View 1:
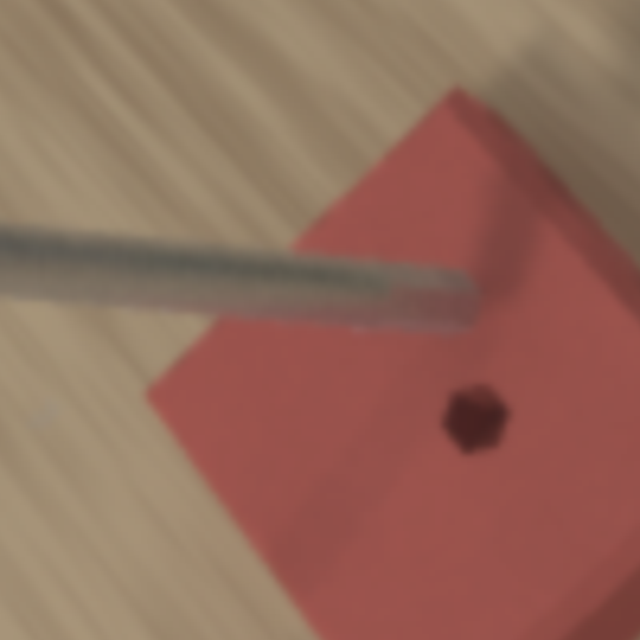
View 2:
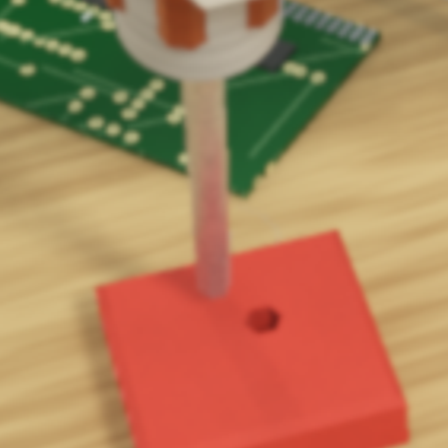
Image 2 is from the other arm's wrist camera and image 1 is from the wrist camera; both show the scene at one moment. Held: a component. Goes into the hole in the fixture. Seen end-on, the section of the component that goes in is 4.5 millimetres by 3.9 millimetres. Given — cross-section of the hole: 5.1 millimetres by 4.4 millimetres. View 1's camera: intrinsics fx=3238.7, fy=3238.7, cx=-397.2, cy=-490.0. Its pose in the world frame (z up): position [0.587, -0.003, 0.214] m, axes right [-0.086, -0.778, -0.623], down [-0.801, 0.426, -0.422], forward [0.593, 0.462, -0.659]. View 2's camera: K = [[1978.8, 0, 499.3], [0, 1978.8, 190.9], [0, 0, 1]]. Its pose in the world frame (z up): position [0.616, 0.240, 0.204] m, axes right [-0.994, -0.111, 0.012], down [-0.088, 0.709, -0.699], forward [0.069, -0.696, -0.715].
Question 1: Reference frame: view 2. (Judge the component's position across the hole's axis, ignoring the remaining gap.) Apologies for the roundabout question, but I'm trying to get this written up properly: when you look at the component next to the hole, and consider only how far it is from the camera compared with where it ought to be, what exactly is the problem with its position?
It's too far from the camera

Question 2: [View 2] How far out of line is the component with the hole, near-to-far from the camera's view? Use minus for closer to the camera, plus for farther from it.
+4.0 mm

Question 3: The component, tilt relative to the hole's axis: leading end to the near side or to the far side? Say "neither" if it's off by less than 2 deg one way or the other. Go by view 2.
Far side

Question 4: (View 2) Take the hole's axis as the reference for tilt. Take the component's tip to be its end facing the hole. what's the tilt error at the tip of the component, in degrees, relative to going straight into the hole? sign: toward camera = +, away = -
-16°

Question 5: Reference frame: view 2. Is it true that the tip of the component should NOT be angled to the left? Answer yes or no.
yes

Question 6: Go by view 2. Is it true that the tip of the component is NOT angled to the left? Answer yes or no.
no

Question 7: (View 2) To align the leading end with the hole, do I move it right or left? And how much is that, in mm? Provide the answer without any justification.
5.7 mm right

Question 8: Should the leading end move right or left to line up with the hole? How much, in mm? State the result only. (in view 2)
5.7 mm right

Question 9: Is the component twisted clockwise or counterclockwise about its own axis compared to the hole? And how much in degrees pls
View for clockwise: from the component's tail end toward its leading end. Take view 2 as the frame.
1 deg clockwise
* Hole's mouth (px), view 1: [475, 418]
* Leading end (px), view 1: [459, 302]
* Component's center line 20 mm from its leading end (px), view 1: [260, 283]
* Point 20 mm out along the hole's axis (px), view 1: [333, 343]
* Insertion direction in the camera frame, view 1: [0.62, 0.42, 0.66]
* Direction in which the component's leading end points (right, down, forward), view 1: [0.79, 0.20, 0.59]
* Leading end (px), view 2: [214, 285]
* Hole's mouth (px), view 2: [263, 319]
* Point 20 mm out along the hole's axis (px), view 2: [251, 212]
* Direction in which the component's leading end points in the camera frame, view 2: [-0.10, 0.48, 0.87]
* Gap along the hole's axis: 3.3 mm
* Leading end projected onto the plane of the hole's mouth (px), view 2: [216, 302]
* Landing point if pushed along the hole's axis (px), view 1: [480, 314]

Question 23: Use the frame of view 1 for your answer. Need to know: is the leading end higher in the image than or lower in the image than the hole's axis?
Higher

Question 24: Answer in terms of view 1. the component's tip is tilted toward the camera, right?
yes

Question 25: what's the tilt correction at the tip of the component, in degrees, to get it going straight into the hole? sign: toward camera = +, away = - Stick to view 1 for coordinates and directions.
-6°

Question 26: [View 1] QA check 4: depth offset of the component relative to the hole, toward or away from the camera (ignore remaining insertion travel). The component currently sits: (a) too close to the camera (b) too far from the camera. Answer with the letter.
b

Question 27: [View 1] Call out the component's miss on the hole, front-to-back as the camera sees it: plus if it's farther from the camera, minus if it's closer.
+3.1 mm
